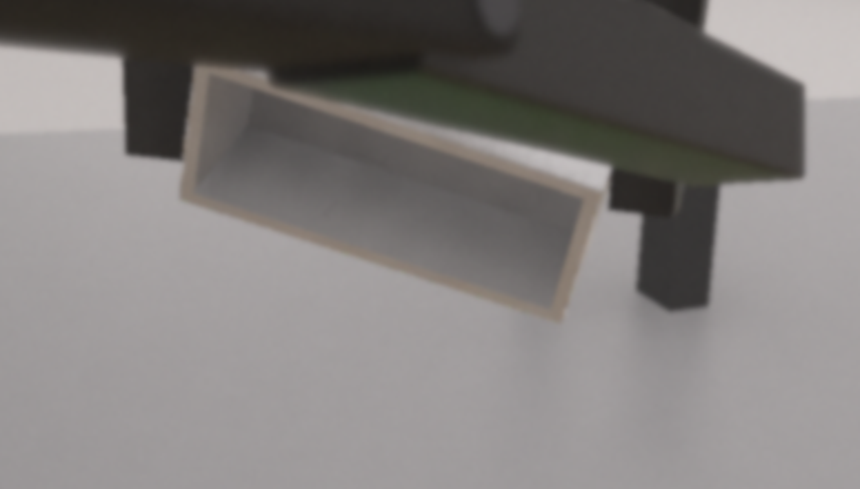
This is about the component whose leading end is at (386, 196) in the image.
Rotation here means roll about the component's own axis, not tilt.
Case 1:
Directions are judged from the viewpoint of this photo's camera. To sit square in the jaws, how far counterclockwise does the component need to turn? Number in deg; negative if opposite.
13.4
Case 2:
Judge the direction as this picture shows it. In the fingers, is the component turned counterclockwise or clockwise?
clockwise
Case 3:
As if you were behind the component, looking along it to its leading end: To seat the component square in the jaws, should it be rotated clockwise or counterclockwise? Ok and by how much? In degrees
clockwise, 13.4°
